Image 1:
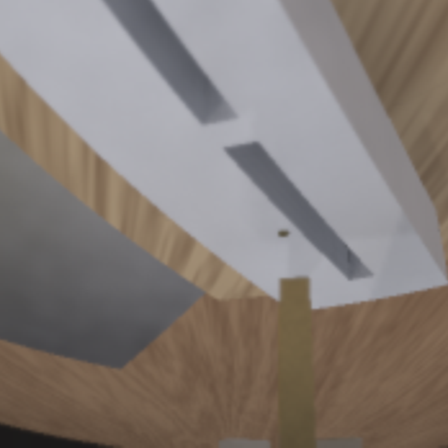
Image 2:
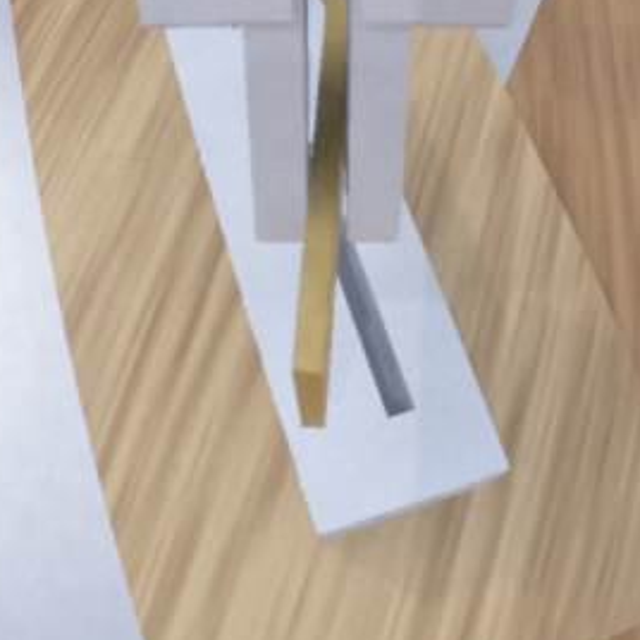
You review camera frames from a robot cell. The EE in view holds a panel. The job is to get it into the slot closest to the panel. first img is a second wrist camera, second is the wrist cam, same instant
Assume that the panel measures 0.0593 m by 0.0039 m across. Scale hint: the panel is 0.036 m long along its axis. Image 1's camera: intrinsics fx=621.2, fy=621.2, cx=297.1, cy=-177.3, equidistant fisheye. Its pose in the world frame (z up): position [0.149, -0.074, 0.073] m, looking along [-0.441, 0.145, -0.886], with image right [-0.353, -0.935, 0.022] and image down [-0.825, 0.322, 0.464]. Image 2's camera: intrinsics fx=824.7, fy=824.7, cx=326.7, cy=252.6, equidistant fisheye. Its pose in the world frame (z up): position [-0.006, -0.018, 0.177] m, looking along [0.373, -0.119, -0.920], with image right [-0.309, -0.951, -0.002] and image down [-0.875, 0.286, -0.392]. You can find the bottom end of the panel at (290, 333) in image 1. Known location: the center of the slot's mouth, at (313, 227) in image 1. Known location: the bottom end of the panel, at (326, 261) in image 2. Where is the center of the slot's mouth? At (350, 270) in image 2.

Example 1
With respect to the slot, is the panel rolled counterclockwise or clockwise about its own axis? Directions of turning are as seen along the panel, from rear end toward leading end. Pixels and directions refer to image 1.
clockwise
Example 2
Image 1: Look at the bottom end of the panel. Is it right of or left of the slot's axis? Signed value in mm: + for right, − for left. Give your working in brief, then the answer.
Leading end at (290, 333), slot at (313, 227)
Gap along the axis ≈ 18.5 mm
Pushed straight in, it lands at (288, 240)
Its miss has a component of 25.1 px left
Scale that way ≈ 5.69 px/mm
Offset = 25.1 / 5.69 = 4.4 mm
Answer: -4.4
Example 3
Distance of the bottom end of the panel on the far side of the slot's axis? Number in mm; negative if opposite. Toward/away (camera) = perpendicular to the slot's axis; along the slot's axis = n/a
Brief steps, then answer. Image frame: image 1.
Image 1: leading end at (290, 333), slot at (313, 227)
Image 2: leading end at (326, 261), slot at (350, 270)
Let g be the gap along the axis, d the offset away from image 1's camera, and s the offset to the right in image 1
s ≈ -4.4 mm
In image 1 it looks 19.2 mm out along the axis: 0.91 g + 0.42 d + 0.01 s = 19.2
In image 2 it looks 1.4 mm out along the axis: 0.37 g - 0.93 d + 0.04 s = 1.4
Solving: g = 18.5 mm, d = 5.7 mm
Answer: 5.7
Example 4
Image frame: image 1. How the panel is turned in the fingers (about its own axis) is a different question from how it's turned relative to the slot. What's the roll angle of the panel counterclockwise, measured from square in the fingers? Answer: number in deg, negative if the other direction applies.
-4
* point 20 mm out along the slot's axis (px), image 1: (318, 332)
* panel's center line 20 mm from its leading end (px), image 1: (292, 442)
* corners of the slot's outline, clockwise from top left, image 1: (221, 147), (258, 141), (375, 275), (349, 280)
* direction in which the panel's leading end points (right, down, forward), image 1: [-0.02, -0.47, 0.89]
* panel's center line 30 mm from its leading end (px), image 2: (325, 180)
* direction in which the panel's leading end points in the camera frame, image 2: [0.01, 0.39, 0.92]
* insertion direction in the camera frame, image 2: [0.00, 0.39, 0.92]
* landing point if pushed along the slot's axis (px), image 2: (326, 297)
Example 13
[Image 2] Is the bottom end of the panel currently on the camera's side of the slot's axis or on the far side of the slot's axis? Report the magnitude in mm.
camera's side, 5.8 mm
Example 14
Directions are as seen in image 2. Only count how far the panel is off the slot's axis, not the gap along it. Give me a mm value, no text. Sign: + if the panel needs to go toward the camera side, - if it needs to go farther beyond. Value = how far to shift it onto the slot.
-5.8
